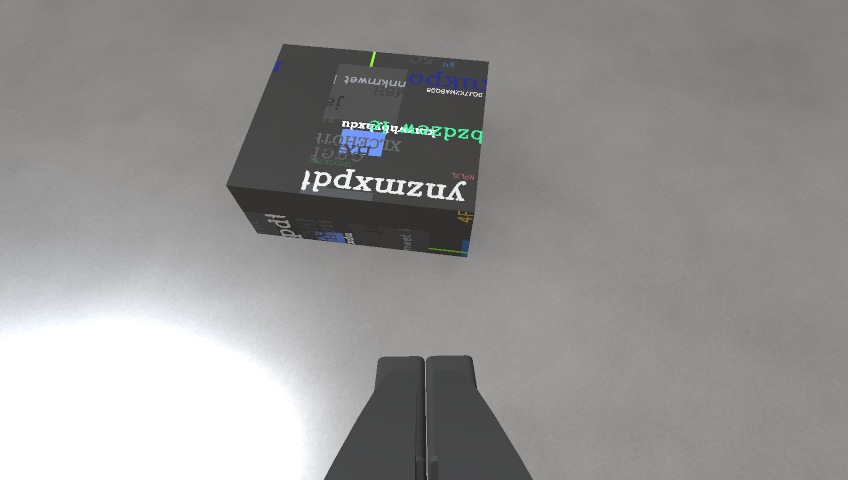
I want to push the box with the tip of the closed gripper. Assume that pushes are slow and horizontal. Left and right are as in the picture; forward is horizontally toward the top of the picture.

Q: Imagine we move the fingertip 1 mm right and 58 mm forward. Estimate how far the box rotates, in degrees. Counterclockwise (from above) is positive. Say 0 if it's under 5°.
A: 19

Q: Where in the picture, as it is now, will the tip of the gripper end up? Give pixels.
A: (430, 168)

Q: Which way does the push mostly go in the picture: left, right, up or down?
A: up
